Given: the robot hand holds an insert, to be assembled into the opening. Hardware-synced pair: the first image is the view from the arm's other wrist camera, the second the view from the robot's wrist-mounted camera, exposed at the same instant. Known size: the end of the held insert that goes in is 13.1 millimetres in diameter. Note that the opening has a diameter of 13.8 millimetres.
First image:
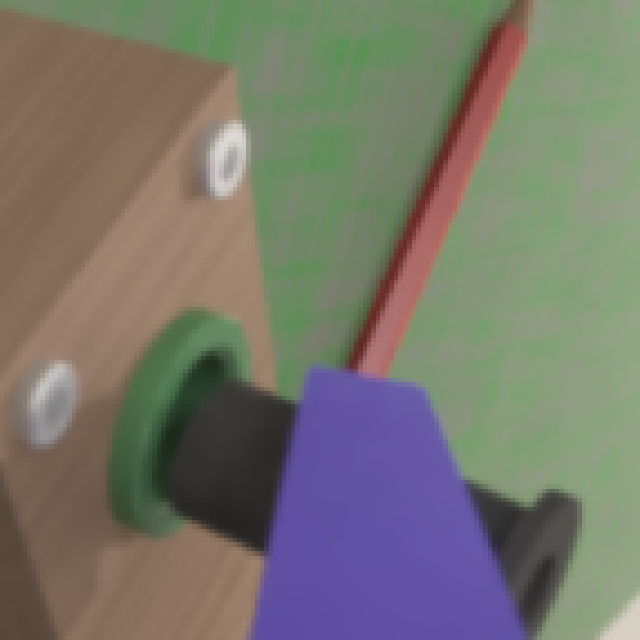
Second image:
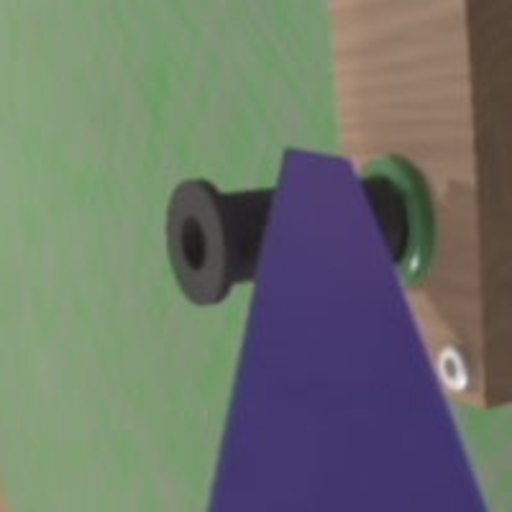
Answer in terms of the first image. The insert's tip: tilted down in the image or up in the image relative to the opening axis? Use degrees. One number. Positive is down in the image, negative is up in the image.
-5
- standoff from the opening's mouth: 2 mm
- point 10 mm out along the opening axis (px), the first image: [301, 465]
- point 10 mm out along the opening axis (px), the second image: [325, 229]
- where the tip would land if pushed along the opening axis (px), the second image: [385, 218]
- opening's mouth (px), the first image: [197, 429]
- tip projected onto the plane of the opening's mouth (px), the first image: [193, 441]
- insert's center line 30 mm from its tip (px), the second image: [199, 242]
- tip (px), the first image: [210, 448]
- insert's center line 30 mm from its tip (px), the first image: [521, 591]
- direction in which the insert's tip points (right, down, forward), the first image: [-0.86, -0.42, 0.29]
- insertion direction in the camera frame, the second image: [0.88, -0.15, 0.44]
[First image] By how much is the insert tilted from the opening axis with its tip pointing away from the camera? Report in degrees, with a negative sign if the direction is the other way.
2
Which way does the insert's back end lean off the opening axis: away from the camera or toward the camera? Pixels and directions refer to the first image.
toward
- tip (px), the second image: [375, 219]
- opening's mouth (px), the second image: [381, 221]
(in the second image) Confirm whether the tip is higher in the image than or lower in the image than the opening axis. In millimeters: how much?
0 mm
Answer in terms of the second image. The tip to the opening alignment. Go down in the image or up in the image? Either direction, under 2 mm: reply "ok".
ok
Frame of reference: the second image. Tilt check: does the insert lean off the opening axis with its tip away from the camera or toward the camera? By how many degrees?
away, 5°
